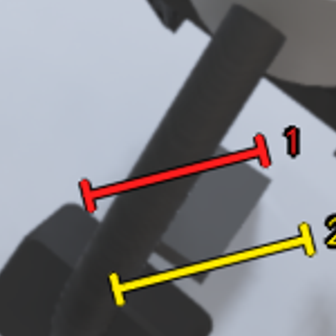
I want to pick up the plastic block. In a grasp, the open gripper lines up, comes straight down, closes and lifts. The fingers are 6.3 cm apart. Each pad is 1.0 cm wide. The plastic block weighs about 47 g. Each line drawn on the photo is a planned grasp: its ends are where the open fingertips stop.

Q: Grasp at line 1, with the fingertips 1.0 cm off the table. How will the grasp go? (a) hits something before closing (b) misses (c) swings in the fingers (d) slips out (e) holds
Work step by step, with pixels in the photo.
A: Open fingertips: (87, 196) and (262, 150)
Way in: clear.
The fingers overlap it by 3.0 cm from their tips.
They meet a corner or a slope.
That's too steep for friction to hold.
Answer: d
